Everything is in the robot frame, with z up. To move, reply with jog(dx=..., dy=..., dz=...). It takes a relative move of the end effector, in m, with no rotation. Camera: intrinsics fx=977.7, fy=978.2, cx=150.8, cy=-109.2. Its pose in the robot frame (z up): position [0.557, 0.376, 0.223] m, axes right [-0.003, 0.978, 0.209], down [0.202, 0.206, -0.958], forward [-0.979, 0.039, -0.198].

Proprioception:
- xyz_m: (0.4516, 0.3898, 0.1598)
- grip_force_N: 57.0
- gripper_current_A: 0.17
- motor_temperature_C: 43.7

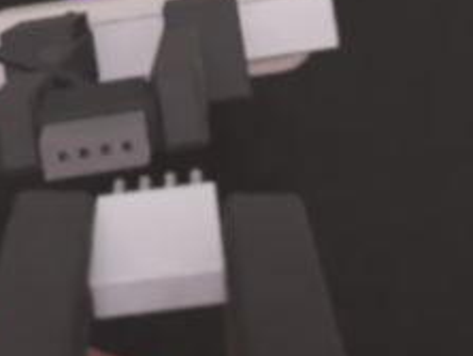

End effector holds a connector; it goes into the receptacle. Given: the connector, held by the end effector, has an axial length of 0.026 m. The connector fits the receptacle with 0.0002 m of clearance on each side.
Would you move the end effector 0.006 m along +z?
jog(dx=0.0000, dy=0.0000, dz=0.0060)
